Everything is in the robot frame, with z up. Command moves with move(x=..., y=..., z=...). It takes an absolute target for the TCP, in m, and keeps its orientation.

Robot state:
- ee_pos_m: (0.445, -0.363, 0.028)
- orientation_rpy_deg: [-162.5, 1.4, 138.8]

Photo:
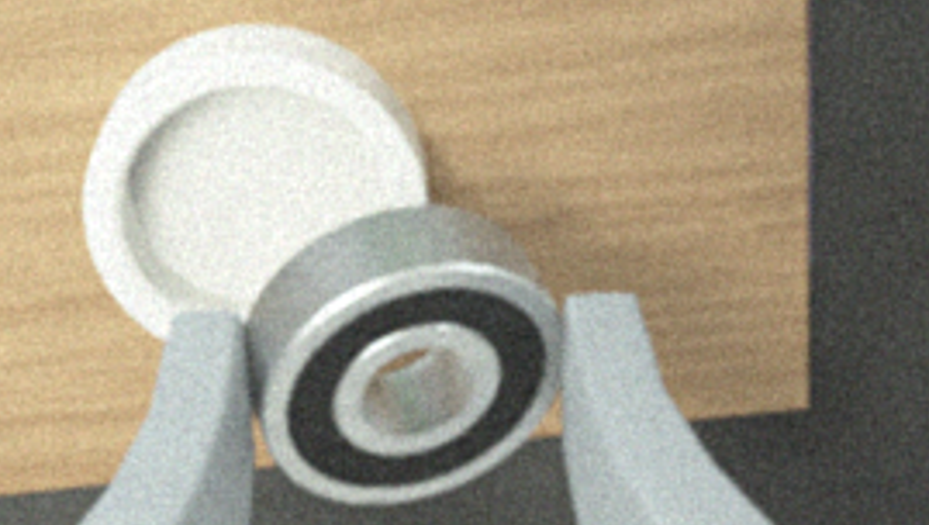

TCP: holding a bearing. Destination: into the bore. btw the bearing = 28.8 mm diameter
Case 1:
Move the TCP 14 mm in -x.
move(x=0.431, y=-0.363, z=0.028)
